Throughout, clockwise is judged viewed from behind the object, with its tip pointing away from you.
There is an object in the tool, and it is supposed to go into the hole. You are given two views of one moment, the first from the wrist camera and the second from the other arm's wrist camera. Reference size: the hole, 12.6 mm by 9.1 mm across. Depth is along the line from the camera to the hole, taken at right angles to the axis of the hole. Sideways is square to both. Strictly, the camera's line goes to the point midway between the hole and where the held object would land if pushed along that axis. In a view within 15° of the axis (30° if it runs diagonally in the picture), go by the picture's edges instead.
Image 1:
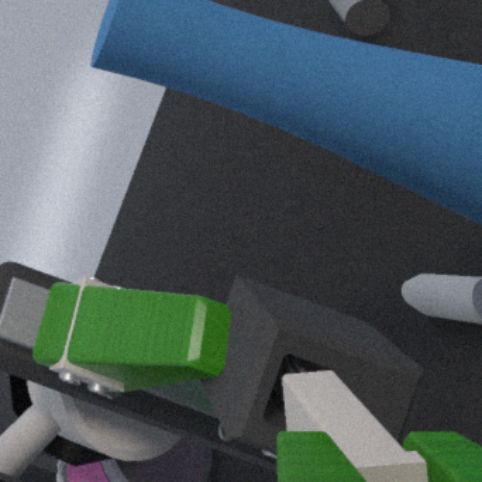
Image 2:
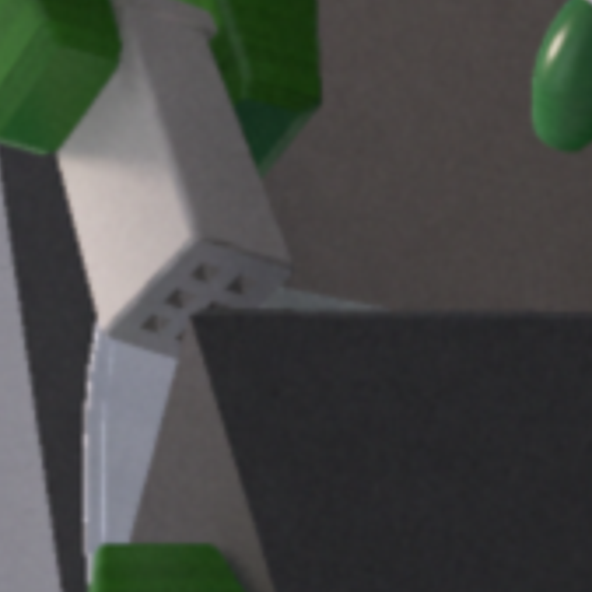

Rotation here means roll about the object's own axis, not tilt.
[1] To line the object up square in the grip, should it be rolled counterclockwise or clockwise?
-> Clockwise
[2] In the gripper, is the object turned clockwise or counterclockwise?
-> Counterclockwise
